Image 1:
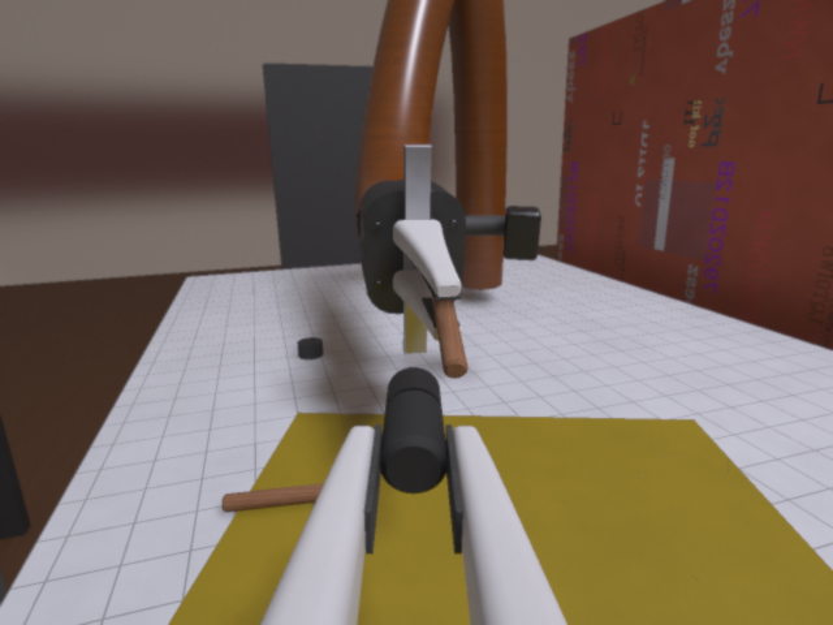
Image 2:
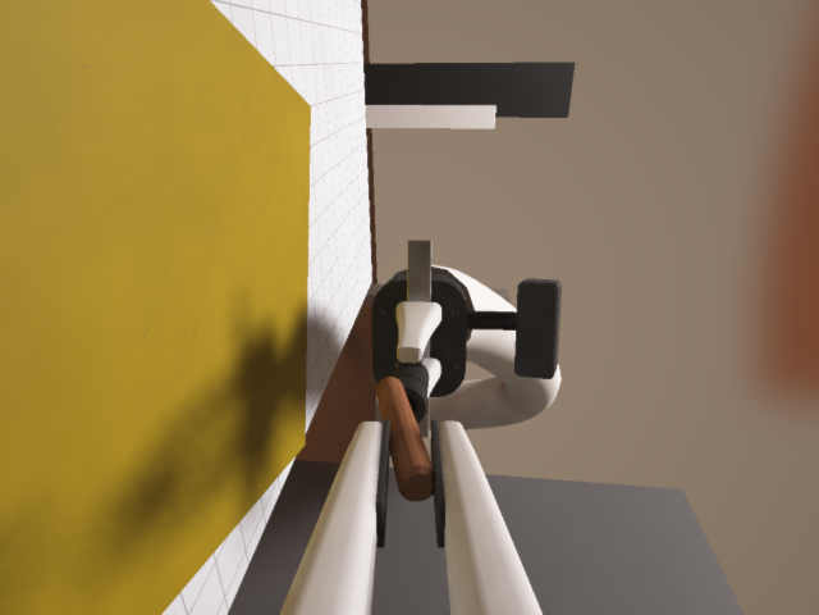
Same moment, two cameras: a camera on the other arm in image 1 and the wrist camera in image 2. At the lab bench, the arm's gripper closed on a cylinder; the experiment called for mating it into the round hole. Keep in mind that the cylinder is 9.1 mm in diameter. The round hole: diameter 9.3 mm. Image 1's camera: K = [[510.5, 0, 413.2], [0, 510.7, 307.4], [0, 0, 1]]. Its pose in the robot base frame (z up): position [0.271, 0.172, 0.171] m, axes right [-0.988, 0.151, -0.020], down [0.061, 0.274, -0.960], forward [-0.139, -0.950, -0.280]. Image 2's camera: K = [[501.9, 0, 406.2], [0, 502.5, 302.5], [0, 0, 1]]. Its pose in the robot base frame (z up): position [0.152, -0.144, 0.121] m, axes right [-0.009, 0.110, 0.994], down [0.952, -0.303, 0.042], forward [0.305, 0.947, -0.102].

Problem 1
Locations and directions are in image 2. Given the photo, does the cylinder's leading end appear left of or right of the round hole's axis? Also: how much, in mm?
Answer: left, 7.2 mm
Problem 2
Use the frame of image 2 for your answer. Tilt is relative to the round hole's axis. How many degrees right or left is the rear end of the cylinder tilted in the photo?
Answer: 13° right.
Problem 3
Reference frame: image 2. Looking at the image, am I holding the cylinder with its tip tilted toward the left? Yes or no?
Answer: Yes
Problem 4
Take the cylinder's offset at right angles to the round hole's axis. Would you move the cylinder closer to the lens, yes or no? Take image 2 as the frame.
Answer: No
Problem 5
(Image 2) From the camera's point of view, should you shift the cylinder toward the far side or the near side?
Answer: The far side
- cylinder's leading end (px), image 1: (456, 370)
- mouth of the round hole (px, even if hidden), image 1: (413, 390)
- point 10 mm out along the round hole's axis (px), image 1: (413, 376)
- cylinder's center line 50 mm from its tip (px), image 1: (442, 300)
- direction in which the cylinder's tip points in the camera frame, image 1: [0.04, 0.51, -0.86]
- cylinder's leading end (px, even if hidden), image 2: (389, 388)
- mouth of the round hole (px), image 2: (404, 407)
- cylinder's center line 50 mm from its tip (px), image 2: (411, 463)
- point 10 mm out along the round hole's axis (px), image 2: (402, 417)
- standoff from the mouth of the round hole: 22.2 mm
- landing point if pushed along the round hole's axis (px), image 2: (395, 369)
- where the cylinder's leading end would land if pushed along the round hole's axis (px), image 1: (461, 401)
